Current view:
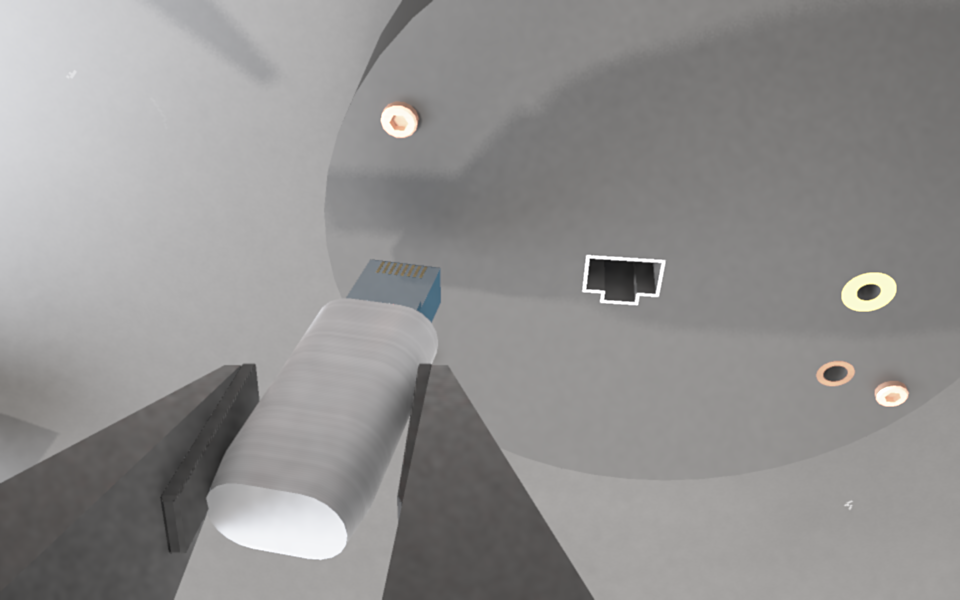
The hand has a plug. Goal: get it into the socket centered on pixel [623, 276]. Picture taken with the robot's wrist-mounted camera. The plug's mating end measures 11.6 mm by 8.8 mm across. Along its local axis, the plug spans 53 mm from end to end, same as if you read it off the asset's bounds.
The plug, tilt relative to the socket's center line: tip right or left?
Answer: right
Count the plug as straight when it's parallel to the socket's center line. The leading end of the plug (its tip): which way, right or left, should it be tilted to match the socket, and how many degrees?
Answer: Left, 7°
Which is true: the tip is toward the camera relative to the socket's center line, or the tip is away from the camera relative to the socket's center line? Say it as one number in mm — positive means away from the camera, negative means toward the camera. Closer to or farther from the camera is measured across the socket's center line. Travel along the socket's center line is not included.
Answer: -2.7
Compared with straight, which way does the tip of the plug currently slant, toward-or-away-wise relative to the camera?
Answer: Away from the camera
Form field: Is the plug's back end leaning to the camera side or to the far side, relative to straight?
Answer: The back end leans 9° to the camera side.
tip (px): (406, 280)
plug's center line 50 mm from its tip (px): (284, 504)
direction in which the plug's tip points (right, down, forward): [0.20, -0.53, 0.83]
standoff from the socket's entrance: 9.8 mm
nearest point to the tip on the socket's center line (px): (624, 315)
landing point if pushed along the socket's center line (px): (415, 243)
